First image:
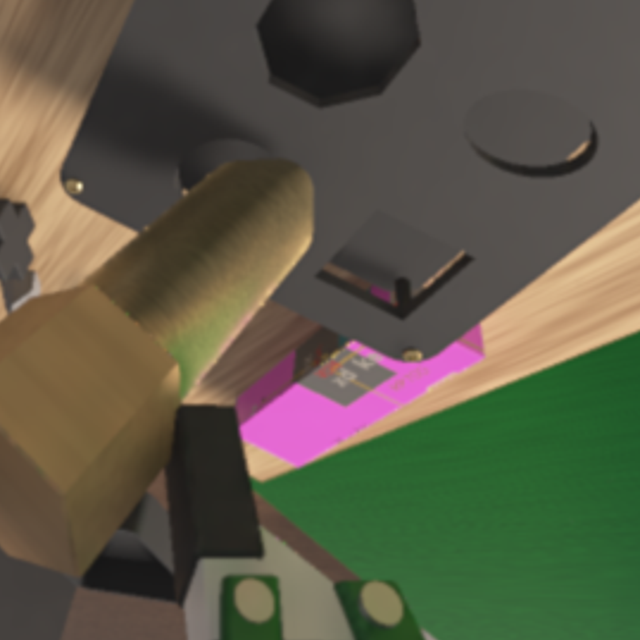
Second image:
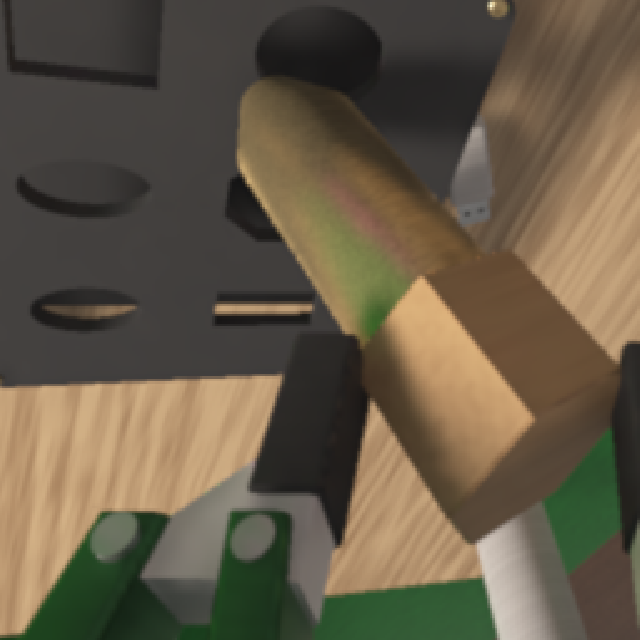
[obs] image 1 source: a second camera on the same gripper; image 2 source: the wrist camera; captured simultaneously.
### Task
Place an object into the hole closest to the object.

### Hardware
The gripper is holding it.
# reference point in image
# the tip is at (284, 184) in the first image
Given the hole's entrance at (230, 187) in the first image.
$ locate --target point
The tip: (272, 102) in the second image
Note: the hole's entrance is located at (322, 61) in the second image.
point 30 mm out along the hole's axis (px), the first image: (214, 263)
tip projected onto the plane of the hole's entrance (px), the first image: (284, 175)
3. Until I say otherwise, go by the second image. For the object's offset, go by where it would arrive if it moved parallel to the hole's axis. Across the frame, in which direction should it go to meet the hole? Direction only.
right
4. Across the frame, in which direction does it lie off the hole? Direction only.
left
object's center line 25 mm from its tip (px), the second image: (320, 165)
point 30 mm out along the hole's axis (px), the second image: (330, 144)
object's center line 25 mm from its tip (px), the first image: (235, 233)
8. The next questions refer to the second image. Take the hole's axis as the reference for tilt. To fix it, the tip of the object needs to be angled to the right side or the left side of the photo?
It needs to be angled to the right side.
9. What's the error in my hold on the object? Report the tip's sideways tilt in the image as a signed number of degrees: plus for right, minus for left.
-22°
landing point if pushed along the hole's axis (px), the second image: (272, 91)
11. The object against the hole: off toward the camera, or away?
away
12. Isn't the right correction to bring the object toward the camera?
Yes
